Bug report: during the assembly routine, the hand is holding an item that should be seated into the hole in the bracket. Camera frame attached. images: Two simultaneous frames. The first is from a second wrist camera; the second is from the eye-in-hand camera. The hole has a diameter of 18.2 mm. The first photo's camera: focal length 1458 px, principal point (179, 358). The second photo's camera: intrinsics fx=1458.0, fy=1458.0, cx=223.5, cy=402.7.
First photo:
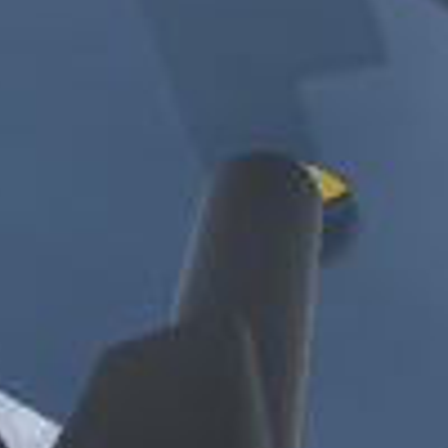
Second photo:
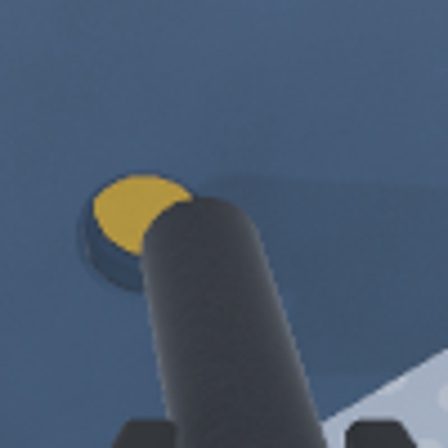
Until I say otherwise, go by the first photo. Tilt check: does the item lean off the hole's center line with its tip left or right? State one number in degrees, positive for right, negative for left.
-2
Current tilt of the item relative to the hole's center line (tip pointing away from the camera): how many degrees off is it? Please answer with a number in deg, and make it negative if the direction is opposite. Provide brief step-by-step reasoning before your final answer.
Tip at (262, 206)
20 mm back along its center line: (249, 277)
If it were straight, that would be at (240, 296)
The difference has a component of 19.4 px towards the camera
At about 5.92 px/mm, that's 19.4 / 5.92 = 3.3 mm
Its rear end leans asin(3.3 / 20) = 9° that way, so its tip points away from the camera
So: 9
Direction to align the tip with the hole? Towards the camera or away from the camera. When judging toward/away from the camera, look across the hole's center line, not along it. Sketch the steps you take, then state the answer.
The first photo: tip at (262, 206), hole at (293, 218)
The second photo: tip at (200, 252), hole at (145, 238)
Let g be the gap along the axis, d the offset away from the first photo's camera, and s the offset to the right in the first photo
s ≈ -4.8 mm
In the first photo it looks -0.8 mm out along the axis: 0.6 g + 0.8 d + 0.01 s = -0.8
In the second photo it looks 7.9 mm across the axis (right is positive): -0.93 d - 0.37 s = 7.9
Solving: g = 7.5 mm, d = -6.6 mm
So: Away
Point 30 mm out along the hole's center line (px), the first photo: (264, 352)
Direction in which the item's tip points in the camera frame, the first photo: [0.13, -0.54, 0.83]
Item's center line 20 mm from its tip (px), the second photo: (217, 321)
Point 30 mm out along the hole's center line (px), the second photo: (134, 318)
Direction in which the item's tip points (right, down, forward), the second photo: [-0.12, -0.53, 0.84]
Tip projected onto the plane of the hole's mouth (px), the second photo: (201, 234)
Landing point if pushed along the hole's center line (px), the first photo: (270, 175)
